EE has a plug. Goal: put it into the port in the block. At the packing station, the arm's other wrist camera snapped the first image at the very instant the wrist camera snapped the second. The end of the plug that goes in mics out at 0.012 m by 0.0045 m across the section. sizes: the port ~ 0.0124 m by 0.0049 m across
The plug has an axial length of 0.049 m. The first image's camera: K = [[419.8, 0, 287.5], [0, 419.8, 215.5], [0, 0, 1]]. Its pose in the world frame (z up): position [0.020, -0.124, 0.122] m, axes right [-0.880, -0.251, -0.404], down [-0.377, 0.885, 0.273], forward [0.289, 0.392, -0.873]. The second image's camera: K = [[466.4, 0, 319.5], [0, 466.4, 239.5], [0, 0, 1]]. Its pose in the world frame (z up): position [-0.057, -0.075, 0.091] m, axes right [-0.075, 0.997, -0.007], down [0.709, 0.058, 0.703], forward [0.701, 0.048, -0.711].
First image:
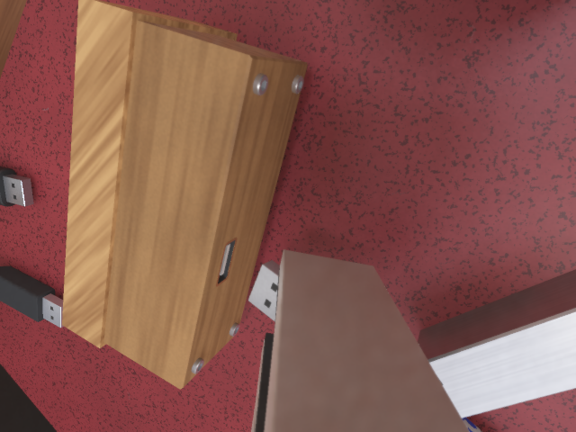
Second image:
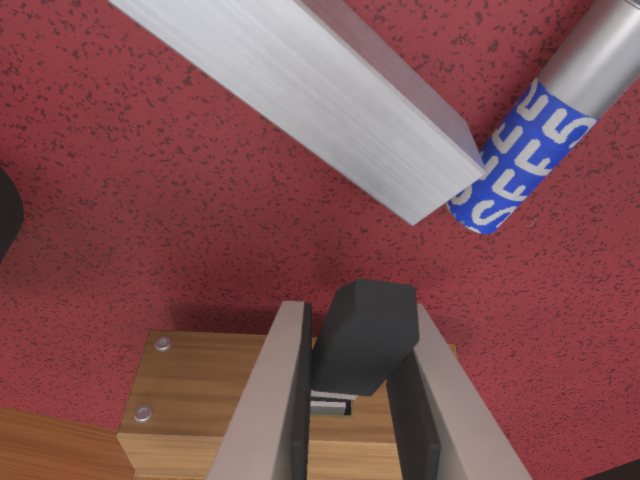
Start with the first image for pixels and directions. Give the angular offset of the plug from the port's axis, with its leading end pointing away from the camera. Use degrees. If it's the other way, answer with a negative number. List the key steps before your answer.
If it were straight, the plug would be seen about 73° from end-on
It's seen about 68° from end-on
Its tail end leans 73 - 68 = 5° closer to the camera, so its leading end points farther from the camera
Answer: 5
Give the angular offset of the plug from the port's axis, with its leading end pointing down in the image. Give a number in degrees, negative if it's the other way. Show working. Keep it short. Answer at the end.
Leading end at [259, 280]
10 mm back along its center line: [289, 302]
If it were straight, that would be at [293, 296]
The difference has a component of 7.1 px down in the image
At about 4.02 px/mm, that's 7.1 / 4.02 = 1.8 mm
Its tail end leans asin(1.8 / 10) = 10° that way, so its leading end points up in the image
Answer: -10
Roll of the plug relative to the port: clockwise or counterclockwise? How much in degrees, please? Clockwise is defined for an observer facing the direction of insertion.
1° clockwise
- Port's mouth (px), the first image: [226, 262]
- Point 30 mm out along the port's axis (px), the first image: [327, 311]
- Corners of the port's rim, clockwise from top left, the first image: [225, 245], [235, 239], [226, 277], [217, 284]
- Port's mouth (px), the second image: [328, 406]
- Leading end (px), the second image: [331, 389]
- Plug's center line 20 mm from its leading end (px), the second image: [349, 360]
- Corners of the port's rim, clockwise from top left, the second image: [305, 396], [350, 398], [351, 415], [305, 413]
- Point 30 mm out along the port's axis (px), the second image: [340, 344]
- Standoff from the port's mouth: 10.8 mm
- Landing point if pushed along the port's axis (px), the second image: [328, 408]
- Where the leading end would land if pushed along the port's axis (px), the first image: [224, 263]
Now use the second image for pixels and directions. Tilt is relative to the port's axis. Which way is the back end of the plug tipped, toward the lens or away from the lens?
Toward the lens
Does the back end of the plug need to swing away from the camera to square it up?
Yes
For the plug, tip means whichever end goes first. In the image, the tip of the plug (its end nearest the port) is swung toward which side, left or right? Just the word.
left
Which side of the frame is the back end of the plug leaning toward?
Right
